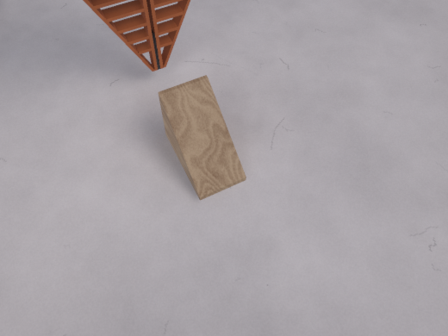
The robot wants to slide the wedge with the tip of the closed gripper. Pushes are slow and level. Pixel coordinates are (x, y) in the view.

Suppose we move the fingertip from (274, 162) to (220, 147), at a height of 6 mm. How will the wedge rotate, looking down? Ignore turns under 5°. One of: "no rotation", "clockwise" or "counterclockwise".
clockwise
